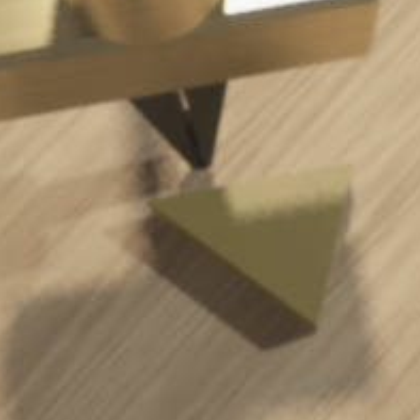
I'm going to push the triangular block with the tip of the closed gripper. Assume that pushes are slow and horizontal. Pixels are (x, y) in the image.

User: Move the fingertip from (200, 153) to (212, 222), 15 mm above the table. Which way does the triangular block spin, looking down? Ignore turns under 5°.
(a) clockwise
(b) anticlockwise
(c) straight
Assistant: b

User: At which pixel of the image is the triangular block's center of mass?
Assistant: (272, 235)

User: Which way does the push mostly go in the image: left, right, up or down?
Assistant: down
